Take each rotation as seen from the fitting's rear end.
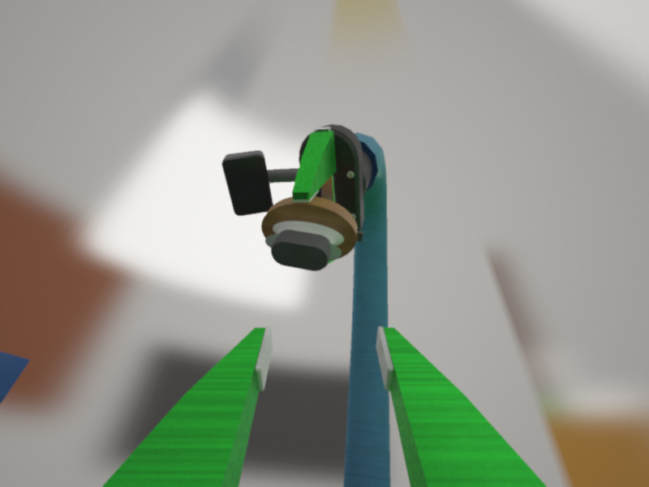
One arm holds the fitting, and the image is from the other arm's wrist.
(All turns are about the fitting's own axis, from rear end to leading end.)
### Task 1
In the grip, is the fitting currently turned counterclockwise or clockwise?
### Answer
Counterclockwise
